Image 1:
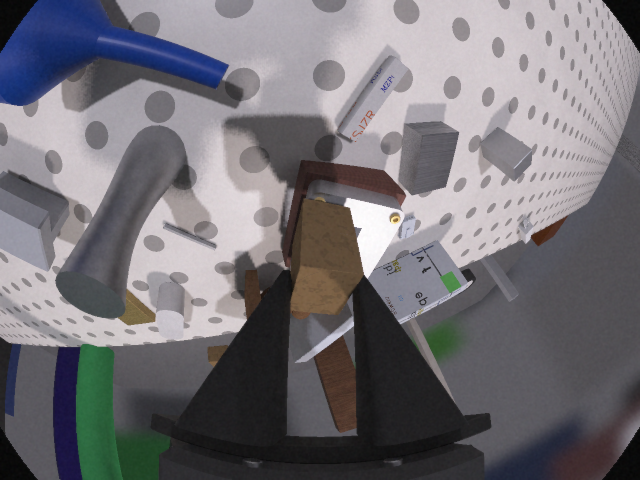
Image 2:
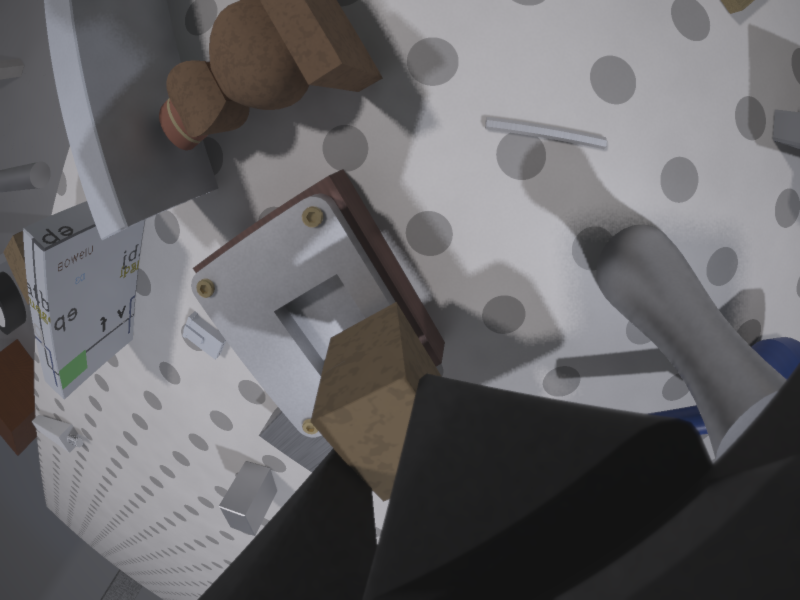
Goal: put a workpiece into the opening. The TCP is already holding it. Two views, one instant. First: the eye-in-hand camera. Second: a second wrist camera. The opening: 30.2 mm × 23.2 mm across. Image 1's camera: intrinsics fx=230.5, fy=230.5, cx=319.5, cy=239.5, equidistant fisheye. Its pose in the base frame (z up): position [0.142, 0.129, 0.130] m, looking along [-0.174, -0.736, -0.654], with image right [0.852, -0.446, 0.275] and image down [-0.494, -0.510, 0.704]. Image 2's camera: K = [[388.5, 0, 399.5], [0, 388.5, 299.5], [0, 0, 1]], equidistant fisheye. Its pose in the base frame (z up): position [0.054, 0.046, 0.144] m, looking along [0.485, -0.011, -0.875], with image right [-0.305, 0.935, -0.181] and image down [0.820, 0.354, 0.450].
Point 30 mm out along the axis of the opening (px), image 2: (317, 386)

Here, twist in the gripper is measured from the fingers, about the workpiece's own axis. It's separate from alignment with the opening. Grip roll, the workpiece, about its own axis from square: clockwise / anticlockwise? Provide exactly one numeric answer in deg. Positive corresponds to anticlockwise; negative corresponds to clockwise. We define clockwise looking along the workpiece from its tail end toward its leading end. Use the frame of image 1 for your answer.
-14
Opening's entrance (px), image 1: (333, 244)
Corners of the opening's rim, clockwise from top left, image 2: (273, 311), (336, 273), (389, 354), (327, 385)
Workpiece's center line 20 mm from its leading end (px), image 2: (390, 395)

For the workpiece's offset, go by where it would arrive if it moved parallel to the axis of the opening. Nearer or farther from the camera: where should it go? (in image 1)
farther

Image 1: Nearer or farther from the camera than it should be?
nearer
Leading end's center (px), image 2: (388, 358)
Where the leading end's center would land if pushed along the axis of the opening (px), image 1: (319, 221)
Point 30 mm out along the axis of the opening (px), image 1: (337, 288)
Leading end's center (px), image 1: (319, 226)
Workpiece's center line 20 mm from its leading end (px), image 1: (320, 255)
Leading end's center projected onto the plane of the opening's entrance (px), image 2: (387, 352)

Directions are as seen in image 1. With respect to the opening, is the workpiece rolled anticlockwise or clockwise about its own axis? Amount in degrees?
0 deg
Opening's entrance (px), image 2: (331, 333)
